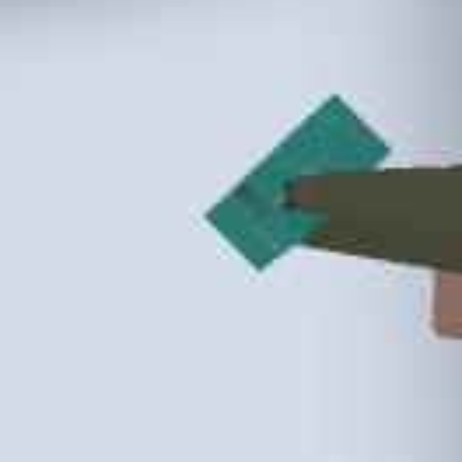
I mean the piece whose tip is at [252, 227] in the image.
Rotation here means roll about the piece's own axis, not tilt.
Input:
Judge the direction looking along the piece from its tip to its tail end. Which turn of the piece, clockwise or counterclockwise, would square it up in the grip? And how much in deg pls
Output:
12° clockwise

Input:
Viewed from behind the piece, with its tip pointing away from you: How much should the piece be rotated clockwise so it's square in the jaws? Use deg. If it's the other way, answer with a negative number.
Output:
-12

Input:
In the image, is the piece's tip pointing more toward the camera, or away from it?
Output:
toward
